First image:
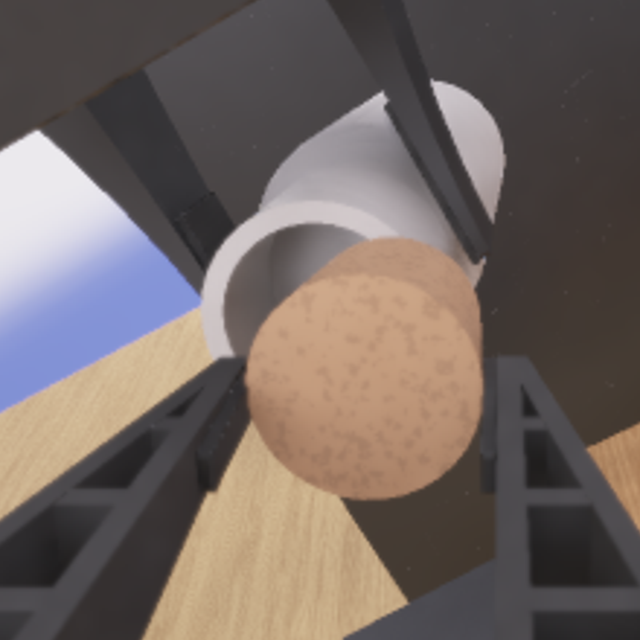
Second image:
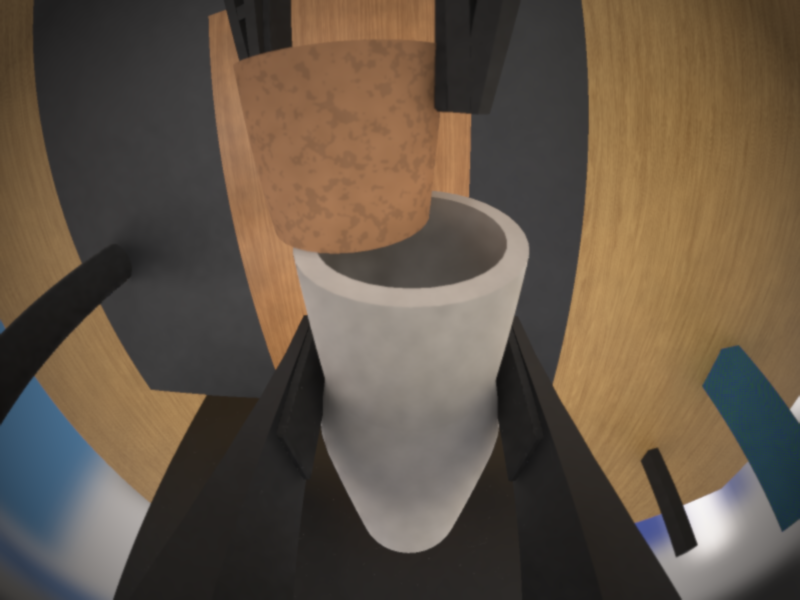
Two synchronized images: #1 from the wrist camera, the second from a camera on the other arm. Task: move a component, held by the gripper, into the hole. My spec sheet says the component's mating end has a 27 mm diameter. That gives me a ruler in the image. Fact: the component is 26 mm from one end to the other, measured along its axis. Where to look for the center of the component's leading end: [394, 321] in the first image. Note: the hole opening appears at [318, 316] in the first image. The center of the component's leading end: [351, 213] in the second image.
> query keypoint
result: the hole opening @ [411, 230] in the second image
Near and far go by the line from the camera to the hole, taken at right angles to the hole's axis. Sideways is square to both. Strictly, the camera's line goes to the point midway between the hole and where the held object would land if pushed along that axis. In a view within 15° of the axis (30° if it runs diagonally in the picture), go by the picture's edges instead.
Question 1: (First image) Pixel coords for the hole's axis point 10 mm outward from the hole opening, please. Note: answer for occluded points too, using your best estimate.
[302, 339]

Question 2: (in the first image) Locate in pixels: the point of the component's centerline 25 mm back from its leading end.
[365, 387]

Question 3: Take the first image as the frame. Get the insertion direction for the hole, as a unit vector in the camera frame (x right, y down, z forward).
[0.04, -0.18, 0.98]

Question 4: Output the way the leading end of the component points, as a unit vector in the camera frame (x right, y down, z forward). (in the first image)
[0.04, -0.18, 0.98]

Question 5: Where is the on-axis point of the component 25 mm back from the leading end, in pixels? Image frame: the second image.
[339, 54]

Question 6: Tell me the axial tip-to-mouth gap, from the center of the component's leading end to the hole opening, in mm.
0.3 mm

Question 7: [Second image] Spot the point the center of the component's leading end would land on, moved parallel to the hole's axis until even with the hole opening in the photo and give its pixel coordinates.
[351, 215]

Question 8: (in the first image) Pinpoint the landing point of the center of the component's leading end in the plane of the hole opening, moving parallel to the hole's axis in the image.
[394, 320]

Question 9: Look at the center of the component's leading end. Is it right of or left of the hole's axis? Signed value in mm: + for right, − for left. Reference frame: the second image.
-9.0

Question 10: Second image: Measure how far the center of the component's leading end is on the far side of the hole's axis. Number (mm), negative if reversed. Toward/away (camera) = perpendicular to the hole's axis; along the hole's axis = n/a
6.6
